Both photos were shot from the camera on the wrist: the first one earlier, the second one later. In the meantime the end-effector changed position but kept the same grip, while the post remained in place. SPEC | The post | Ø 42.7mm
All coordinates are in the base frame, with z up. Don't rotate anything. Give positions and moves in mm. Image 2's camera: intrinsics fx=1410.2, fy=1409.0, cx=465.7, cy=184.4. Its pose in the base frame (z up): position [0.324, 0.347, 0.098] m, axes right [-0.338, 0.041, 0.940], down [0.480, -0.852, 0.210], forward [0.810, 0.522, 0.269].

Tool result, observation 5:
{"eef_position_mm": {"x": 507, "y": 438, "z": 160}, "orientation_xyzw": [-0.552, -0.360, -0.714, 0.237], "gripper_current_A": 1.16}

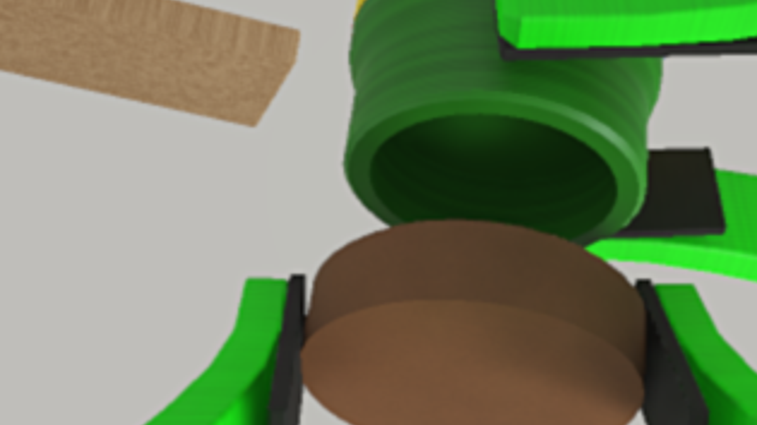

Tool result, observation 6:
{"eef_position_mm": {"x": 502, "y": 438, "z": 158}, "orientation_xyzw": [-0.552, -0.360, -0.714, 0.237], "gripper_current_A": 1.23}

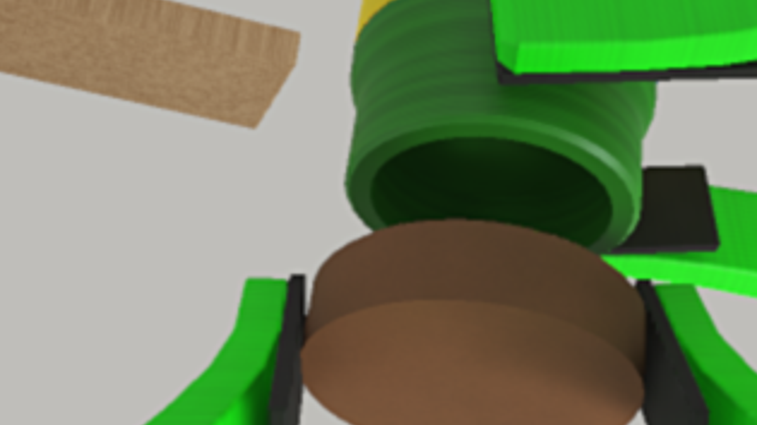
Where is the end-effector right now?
{"x": 502, "y": 438, "z": 158}
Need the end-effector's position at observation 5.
{"x": 507, "y": 438, "z": 160}
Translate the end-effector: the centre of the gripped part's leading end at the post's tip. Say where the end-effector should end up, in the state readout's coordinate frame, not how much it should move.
{"x": 494, "y": 451, "z": 157}
